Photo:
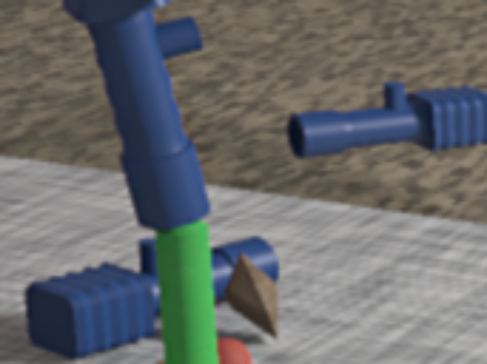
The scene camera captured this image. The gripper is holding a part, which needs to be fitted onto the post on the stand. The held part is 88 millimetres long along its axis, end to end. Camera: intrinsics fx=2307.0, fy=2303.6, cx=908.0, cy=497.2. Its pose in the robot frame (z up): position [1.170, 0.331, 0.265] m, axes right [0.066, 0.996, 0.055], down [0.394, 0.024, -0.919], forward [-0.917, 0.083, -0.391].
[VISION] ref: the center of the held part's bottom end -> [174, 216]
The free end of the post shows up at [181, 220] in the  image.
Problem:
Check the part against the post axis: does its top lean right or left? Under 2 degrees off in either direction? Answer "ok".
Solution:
Left
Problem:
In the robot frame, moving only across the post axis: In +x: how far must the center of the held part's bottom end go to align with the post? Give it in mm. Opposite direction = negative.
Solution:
-3
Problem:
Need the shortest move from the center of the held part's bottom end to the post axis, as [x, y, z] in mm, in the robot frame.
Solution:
[-2.6, 0.9, 0.0]
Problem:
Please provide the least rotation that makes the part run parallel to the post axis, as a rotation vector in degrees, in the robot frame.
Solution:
[-10, -5, 0]
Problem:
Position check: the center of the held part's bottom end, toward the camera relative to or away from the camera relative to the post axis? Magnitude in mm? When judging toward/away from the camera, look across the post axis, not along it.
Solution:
Hard to tell from this view: probably between 6 mm toward and 5 mm away. I'd look again from closer, or from another side.
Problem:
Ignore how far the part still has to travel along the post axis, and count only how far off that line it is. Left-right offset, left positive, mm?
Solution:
2 mm
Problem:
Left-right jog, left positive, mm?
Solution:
-2 mm
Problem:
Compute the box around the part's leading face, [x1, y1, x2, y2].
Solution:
[138, 202, 211, 230]
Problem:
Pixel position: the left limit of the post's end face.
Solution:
[161, 221]
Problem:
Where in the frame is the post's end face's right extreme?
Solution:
[200, 220]
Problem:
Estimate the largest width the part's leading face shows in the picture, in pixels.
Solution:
75
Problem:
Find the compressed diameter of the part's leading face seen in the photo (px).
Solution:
23
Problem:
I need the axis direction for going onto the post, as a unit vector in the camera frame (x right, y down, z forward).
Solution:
[-0.05, 0.92, 0.39]
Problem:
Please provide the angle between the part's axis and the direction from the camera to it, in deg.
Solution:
71
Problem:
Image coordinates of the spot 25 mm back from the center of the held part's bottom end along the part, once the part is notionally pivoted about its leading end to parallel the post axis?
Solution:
[168, 123]
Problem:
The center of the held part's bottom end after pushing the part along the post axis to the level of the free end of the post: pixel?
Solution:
[175, 223]
